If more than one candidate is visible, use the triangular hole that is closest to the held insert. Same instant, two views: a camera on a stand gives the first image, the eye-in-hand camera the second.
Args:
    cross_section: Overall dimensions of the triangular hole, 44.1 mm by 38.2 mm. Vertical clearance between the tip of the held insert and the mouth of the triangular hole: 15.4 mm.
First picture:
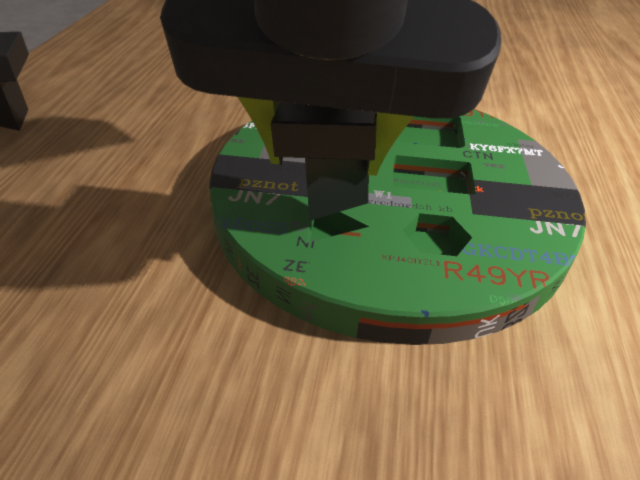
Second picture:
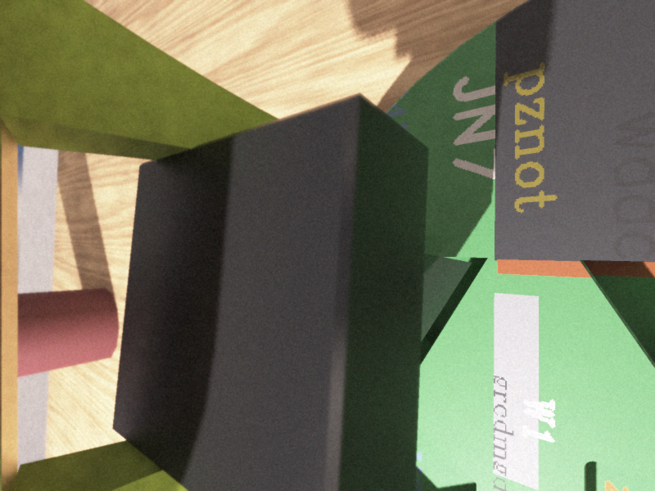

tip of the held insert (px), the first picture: [331, 201]
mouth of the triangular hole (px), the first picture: [330, 222]
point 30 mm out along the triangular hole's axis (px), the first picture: [332, 184]
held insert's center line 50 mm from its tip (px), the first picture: [329, 130]
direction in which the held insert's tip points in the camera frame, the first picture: [0.04, 0.75, 0.66]
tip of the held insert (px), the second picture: [404, 297]
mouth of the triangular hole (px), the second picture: [419, 293]
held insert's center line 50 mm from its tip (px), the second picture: [289, 303]
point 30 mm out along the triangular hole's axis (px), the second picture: [374, 302]
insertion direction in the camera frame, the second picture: [0.62, 0.02, 0.79]
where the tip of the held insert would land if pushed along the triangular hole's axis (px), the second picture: [424, 293]
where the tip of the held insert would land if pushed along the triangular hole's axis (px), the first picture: [330, 220]
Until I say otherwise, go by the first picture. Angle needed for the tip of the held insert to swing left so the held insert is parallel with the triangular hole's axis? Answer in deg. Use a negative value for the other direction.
4
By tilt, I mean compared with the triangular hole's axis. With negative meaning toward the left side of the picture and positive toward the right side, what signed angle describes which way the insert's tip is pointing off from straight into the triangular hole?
+4°
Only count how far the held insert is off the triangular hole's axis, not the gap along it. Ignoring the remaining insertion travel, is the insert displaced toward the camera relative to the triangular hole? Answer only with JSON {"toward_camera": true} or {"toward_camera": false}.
{"toward_camera": false}
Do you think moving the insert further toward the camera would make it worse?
No
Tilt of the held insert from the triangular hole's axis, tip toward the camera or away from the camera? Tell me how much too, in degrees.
toward, 1°
